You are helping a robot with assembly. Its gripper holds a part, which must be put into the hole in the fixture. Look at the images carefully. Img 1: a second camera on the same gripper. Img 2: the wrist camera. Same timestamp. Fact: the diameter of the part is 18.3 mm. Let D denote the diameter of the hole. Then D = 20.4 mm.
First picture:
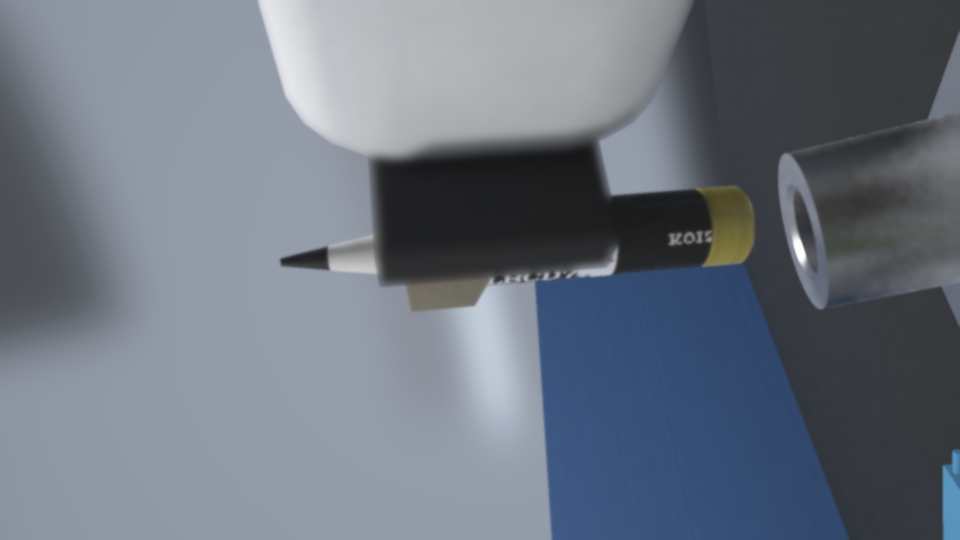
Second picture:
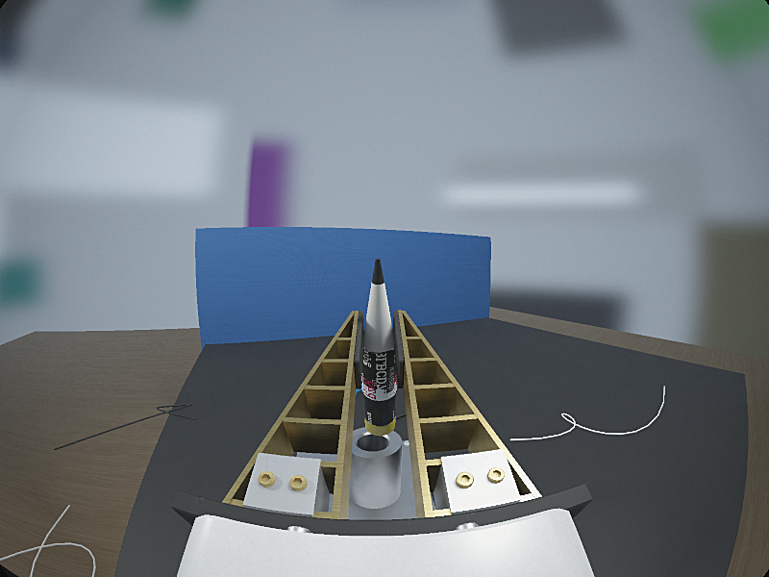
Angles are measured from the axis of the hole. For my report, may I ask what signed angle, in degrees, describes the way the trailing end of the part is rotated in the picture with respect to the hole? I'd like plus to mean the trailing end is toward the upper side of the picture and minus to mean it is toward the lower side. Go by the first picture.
+7°
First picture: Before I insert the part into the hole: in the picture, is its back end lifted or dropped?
Lifted
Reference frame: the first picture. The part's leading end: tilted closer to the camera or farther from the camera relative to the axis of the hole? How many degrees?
18° farther
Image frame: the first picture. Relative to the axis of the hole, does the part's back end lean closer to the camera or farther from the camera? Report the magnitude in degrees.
18° closer
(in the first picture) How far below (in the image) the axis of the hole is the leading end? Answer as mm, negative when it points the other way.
-4.7
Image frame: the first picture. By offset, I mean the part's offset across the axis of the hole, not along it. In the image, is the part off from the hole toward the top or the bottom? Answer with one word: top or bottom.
top
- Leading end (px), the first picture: [738, 224]
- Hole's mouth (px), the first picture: [801, 231]
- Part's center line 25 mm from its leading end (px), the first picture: [635, 232]
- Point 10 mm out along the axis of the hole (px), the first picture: [756, 241]
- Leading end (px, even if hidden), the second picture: [380, 425]
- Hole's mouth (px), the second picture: [372, 441]
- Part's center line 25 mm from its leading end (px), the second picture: [379, 397]
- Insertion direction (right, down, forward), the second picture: [0.00, 1.00, 0.09]
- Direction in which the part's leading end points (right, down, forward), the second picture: [0.00, 0.91, 0.41]
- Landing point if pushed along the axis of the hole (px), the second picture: [380, 442]
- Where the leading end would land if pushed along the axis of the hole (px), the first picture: [795, 211]
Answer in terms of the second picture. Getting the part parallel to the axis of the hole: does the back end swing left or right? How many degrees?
1° right
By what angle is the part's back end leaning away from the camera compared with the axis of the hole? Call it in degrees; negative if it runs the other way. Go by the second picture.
-19
